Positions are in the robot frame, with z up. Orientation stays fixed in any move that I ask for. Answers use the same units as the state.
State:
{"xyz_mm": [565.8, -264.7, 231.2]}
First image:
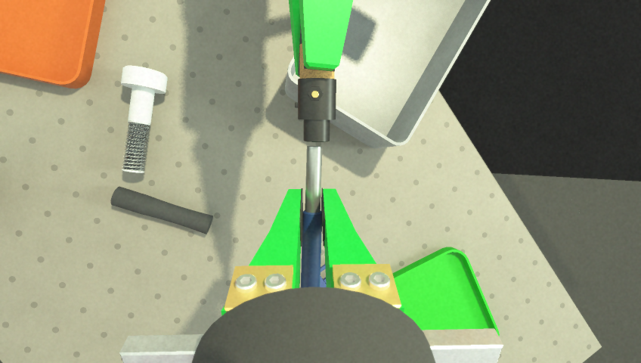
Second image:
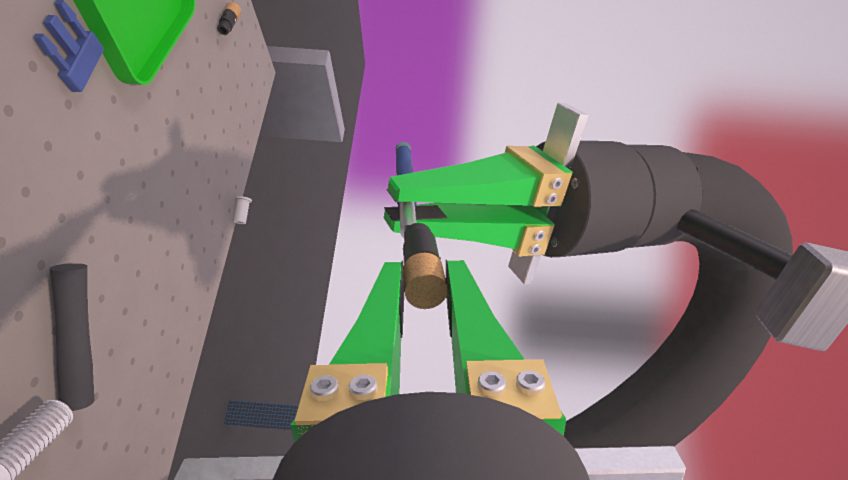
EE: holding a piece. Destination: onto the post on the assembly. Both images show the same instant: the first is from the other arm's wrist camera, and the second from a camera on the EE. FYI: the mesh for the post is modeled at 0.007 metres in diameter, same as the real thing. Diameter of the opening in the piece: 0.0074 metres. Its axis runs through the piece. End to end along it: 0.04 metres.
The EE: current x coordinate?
565.8

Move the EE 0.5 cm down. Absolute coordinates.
[565.8, -264.7, 226.2]
